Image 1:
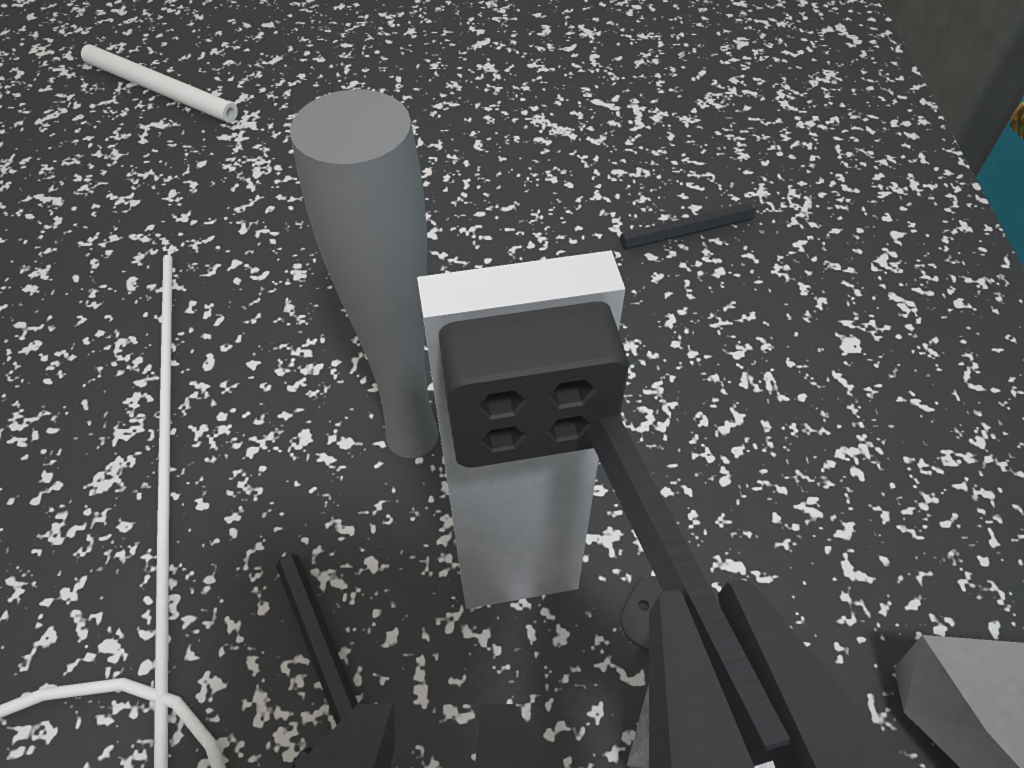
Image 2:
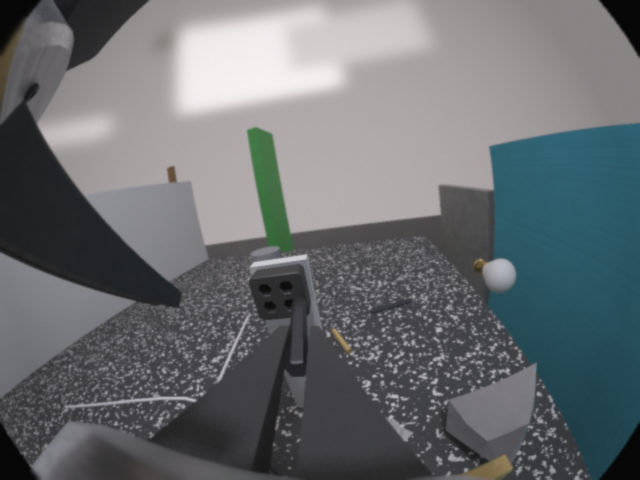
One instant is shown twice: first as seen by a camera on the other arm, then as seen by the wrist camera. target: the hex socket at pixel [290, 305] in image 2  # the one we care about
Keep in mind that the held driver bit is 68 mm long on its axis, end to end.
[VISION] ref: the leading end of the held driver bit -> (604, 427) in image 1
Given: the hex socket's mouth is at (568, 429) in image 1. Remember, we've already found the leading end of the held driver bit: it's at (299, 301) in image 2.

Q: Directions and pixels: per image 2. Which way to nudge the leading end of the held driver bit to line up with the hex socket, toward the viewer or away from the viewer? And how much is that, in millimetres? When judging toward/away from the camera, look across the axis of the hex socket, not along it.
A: Away, 5.7 mm

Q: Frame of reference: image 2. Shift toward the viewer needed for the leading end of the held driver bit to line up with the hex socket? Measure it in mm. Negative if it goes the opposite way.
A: -5.7

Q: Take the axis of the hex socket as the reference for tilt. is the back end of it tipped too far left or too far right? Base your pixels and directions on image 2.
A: right

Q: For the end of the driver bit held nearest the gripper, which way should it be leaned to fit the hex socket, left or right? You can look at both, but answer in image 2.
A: left

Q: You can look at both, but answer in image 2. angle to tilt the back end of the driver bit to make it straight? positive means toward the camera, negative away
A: -9°

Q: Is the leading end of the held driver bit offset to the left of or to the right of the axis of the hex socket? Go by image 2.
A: Right

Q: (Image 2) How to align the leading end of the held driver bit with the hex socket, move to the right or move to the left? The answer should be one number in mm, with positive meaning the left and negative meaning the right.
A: 4.8

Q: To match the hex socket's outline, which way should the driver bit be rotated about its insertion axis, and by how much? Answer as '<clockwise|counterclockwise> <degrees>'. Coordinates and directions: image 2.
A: counterclockwise 10

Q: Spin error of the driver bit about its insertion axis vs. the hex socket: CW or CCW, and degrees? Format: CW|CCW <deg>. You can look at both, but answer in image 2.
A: CW 10
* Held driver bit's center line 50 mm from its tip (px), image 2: (297, 343)
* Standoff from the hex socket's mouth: 2.8 mm
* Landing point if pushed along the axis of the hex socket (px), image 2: (299, 299)
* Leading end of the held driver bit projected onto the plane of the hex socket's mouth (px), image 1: (601, 416)

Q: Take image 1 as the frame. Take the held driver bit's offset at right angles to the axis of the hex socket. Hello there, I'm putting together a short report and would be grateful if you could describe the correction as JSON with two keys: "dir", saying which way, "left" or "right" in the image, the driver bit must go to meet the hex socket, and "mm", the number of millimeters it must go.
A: {"dir": "left", "mm": 7.3}

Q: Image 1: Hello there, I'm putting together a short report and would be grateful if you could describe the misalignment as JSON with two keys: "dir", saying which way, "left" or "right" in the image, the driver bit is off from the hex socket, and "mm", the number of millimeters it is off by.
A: {"dir": "right", "mm": 7.3}
